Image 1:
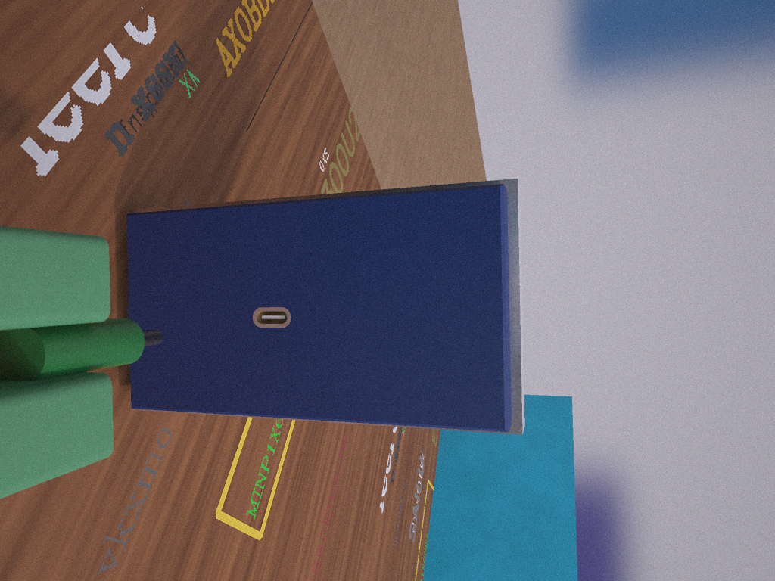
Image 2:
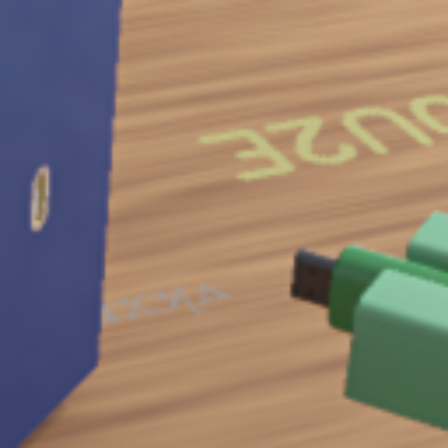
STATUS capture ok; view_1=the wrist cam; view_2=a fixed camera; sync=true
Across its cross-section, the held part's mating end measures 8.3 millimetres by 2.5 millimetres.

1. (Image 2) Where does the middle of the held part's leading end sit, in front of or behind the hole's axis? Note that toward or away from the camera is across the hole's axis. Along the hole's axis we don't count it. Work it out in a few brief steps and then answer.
Image 2: leading end at [294, 272], hole at [40, 198]
Image 1: leading end at [145, 336], hole at [271, 317]
Let g be the gap along the axis, d the offset away from image 2's camera, and s the offset downward in image 2
s ≈ -0.6 mm
In image 2 it looks 39.7 mm out along the axis: 0.91 g + 0.41 d = 39.7
In image 1 it looks 0.8 mm across the axis (down is positive): 0.79 d - 0.61 s = 0.8
Solving: g = 43.4 mm, d = 0.5 mm
Answer: Behind
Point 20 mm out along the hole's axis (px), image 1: [224, 322]
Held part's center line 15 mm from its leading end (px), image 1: [70, 346]
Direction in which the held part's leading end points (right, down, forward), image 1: [0.30, -0.01, 0.95]
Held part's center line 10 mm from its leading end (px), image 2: [357, 291]
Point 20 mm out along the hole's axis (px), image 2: [153, 233]
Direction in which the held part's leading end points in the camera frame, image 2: [-0.87, -0.28, 0.42]
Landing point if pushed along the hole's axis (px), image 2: [42, 195]
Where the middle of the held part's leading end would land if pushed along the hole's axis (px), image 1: [272, 320]
